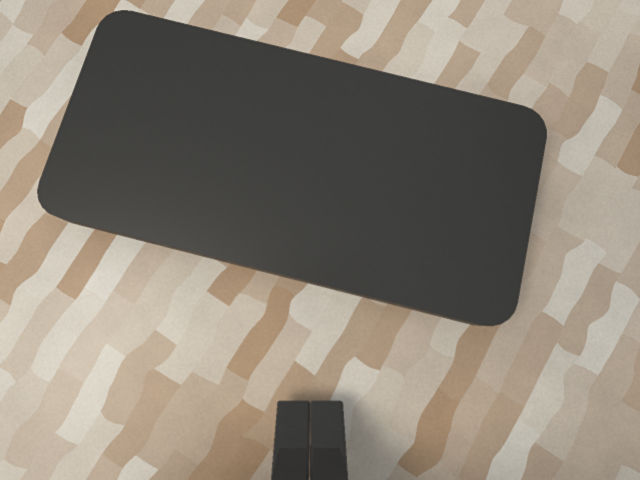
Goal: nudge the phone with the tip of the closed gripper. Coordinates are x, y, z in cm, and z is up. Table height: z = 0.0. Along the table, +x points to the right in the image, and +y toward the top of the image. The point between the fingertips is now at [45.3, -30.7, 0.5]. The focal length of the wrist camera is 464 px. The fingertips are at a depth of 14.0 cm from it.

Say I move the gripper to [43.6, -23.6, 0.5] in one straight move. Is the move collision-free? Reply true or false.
false
